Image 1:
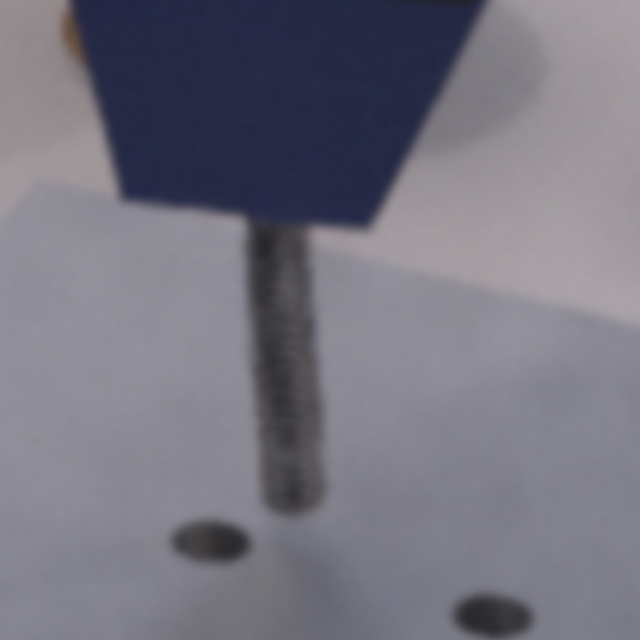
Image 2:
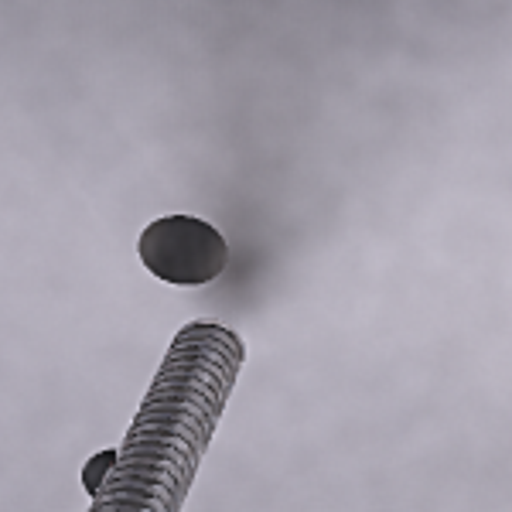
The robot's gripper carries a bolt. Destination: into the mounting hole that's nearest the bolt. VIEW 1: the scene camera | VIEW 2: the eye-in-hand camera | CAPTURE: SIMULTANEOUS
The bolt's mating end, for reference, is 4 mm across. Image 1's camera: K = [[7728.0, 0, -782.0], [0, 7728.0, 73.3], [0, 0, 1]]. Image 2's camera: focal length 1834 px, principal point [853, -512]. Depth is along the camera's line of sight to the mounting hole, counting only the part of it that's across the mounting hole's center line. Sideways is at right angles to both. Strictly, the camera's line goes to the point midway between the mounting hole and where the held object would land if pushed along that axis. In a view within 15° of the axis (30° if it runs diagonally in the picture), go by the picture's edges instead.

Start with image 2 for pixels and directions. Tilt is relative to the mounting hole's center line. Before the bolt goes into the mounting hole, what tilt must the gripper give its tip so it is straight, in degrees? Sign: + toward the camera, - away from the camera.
+6°

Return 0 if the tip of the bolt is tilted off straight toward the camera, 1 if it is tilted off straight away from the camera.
1

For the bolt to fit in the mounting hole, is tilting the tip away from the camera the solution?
No

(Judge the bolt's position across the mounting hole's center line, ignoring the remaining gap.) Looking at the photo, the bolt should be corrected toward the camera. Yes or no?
Yes

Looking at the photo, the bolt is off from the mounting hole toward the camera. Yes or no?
No

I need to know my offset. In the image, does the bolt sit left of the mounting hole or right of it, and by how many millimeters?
Right of it, 3.3 mm

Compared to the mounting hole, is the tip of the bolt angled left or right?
Right.

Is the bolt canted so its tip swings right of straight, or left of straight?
Right
